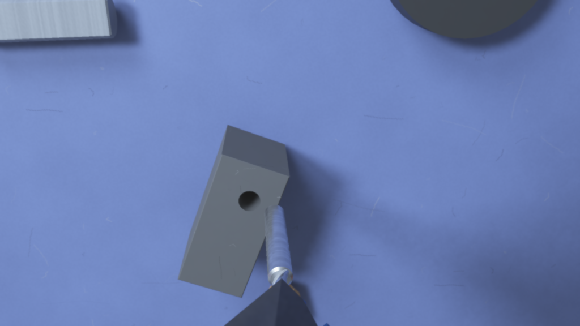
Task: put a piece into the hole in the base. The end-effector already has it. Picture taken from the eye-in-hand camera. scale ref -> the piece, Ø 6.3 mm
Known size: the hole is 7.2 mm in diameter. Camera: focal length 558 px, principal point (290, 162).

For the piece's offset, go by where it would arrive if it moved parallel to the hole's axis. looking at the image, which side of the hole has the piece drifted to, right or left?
right
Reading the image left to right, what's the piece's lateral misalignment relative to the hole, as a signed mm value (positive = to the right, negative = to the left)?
+7.9 mm
